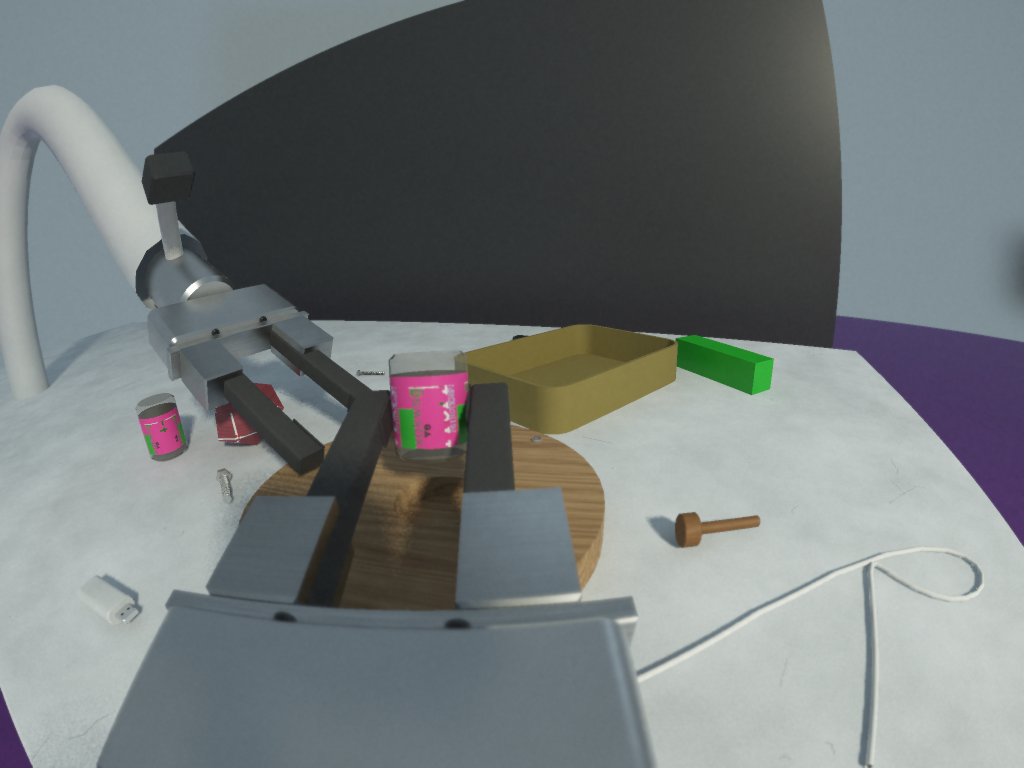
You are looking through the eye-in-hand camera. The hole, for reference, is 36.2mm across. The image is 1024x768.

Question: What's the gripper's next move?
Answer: Swing the held can's tail end 3° left and 13° closer to the camera, pivoting on its leading end. Then push it straight in.
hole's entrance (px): (439, 499)
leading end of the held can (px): (433, 454)
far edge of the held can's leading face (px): (432, 447)
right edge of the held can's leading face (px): (466, 452)
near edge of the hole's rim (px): (443, 526)
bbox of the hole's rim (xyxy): [393, 476, 485, 526]
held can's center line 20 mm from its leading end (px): (430, 401)
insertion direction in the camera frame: [0.05, 0.94, 0.33]
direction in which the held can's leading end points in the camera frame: [0.04, 0.99, 0.11]
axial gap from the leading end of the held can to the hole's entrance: 0.019 m
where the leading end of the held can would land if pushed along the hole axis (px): (439, 497)
